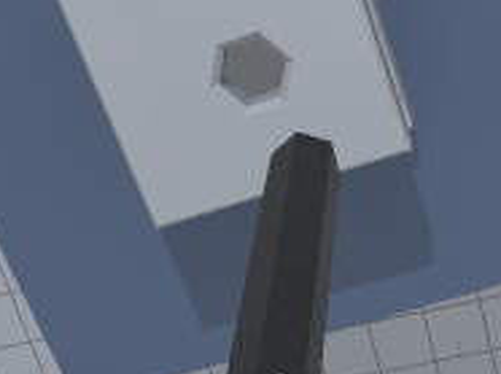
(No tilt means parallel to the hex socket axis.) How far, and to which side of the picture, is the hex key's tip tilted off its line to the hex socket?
2.4° to the left

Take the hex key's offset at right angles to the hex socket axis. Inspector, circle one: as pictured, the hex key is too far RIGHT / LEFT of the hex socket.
Right

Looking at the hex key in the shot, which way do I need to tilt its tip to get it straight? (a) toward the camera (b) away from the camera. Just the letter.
b

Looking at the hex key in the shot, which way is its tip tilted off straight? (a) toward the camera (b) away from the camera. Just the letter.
a

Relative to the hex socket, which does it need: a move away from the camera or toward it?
toward

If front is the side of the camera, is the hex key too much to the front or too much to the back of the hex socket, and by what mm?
Too much to the back, 1.2 mm.
